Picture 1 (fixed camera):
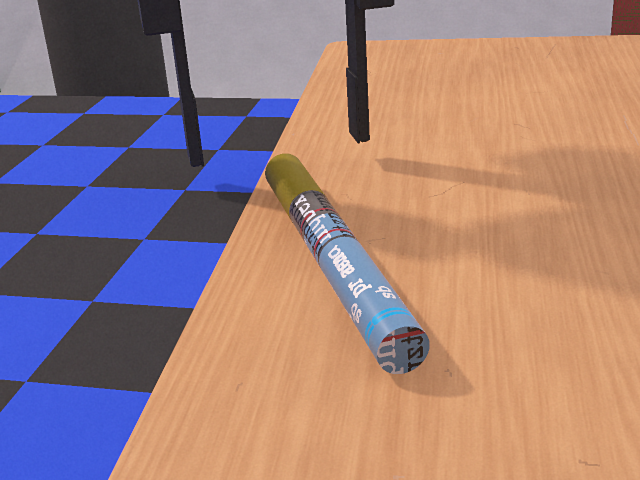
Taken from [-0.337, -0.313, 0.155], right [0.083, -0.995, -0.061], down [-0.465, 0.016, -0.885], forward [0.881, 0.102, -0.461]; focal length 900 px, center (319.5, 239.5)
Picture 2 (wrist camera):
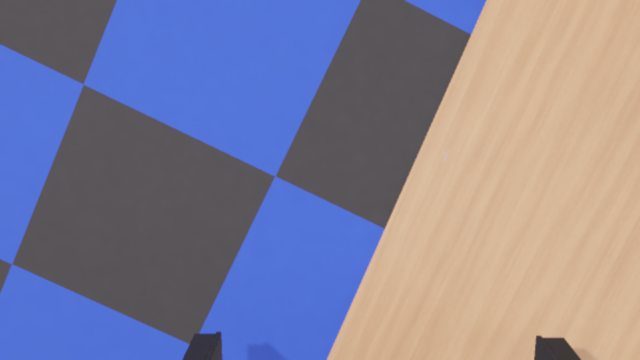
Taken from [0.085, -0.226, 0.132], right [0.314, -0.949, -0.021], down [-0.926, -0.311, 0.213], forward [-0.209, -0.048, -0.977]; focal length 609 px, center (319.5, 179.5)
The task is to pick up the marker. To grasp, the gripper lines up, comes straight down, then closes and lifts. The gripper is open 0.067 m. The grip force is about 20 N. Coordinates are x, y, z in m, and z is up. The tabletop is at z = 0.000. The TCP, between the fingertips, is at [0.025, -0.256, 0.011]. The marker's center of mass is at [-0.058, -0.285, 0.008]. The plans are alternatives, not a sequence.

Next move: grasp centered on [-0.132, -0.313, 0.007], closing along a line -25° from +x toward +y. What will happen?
A finger catches its edge, and pushes it aside.

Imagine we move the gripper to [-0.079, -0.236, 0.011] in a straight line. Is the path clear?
No

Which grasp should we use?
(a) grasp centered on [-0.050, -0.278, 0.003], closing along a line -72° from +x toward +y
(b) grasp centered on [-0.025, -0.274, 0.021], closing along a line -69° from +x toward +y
(a)

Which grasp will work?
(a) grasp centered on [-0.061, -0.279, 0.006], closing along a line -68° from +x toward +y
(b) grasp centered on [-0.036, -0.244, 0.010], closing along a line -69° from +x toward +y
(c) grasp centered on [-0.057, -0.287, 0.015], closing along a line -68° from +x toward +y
(a)

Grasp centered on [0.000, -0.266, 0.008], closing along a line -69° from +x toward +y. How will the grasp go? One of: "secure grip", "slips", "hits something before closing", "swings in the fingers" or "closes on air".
secure grip

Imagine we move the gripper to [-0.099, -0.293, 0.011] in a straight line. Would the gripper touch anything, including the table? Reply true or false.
false

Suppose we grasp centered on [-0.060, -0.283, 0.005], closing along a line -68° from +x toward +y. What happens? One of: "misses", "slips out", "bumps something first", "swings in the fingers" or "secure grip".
secure grip

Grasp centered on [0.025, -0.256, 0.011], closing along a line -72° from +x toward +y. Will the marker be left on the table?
Yes

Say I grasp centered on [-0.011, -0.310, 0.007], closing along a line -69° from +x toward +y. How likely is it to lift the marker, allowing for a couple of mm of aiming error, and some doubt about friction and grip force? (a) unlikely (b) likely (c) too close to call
a
